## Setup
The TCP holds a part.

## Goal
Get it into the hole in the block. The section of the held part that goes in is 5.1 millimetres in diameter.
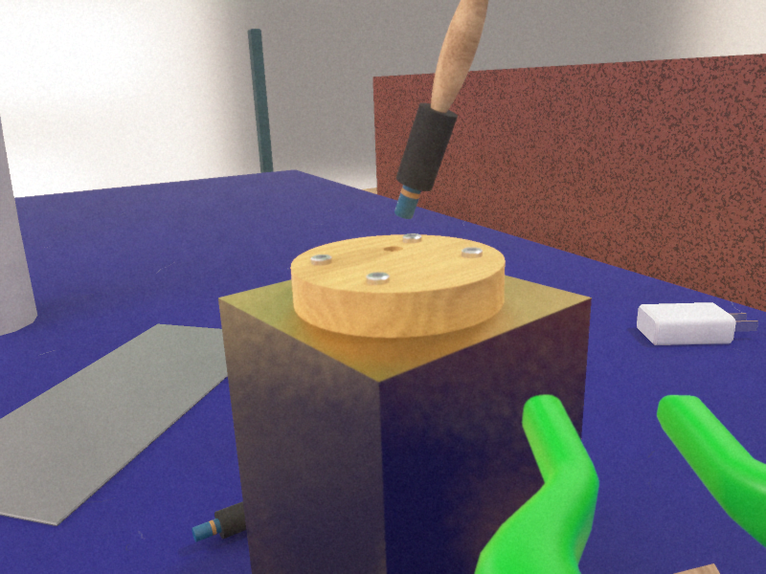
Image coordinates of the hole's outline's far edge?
[393, 246]
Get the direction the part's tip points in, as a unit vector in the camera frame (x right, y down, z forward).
[-0.28, 0.85, 0.45]
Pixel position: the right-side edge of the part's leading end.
[412, 217]
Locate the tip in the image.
[403, 215]
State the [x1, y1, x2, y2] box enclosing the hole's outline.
[383, 246, 403, 251]
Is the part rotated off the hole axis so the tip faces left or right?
Left
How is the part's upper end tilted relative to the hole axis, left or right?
Right
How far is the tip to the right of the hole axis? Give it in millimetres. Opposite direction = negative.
3
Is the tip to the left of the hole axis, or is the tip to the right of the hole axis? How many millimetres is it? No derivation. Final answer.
Right, 3 mm
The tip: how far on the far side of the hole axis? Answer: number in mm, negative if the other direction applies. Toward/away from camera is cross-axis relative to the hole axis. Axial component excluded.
2
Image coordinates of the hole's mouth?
[393, 248]
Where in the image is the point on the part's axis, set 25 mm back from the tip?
[433, 125]
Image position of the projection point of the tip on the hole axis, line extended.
[392, 216]
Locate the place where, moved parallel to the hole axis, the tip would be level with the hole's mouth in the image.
[404, 246]
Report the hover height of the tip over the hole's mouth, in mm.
9 mm
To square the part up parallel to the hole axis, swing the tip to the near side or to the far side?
Near side
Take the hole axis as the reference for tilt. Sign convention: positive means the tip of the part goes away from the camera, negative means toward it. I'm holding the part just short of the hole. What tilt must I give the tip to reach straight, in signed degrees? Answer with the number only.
-9
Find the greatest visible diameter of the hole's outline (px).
20 px
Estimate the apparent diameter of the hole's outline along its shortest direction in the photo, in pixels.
5 px
